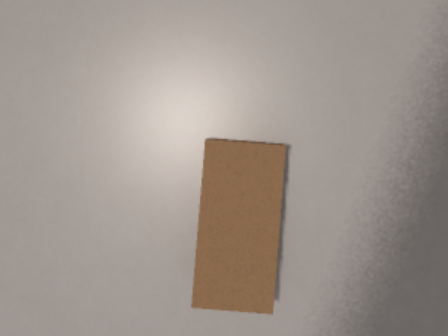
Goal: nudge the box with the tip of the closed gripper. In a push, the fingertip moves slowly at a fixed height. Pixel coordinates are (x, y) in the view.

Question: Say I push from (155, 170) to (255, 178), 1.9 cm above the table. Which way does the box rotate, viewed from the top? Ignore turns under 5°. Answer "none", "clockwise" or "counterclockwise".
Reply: clockwise
